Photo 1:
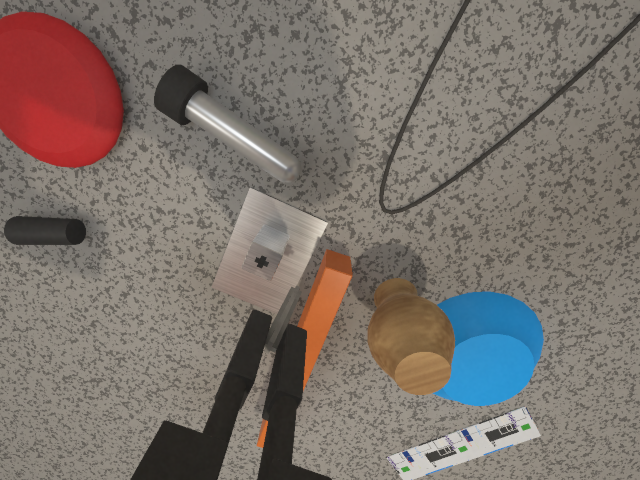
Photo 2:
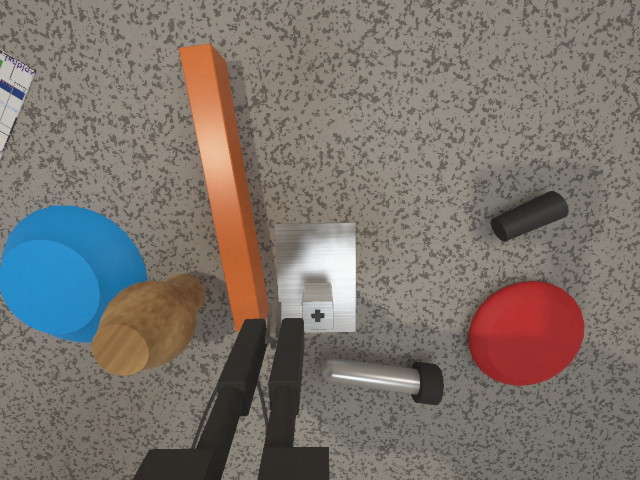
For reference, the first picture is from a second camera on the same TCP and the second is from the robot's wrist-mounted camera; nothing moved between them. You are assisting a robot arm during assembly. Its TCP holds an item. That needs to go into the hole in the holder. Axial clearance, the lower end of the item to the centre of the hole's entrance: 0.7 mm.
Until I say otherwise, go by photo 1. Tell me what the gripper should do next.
Tilt the item's tail end 7° right and 4° closer to the camera, pivoting on its tip. Shift the item 24.8 mm left and 10.9 mm closer to the camera. Then guide it straight in.
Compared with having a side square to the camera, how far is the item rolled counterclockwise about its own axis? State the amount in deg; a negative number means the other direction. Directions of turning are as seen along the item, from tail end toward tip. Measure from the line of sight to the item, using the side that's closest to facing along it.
-1
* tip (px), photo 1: (295, 290)
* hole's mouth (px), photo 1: (261, 262)
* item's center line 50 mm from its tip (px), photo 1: (269, 346)
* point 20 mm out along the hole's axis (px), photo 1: (253, 278)
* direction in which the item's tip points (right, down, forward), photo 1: [0.18, -0.37, 0.91]
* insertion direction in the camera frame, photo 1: [0.04, -0.36, 0.93]
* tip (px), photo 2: (275, 304)
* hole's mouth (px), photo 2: (317, 315)
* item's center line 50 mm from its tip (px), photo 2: (273, 340)
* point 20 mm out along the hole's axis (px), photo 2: (317, 331)
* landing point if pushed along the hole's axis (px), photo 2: (275, 303)
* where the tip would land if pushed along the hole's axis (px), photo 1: (296, 290)
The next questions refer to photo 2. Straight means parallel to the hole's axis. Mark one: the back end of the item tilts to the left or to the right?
right
